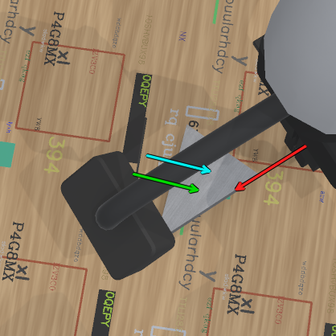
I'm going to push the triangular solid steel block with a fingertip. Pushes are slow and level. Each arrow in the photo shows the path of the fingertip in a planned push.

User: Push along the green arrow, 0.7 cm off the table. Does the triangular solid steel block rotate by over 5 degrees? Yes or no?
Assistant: Yes
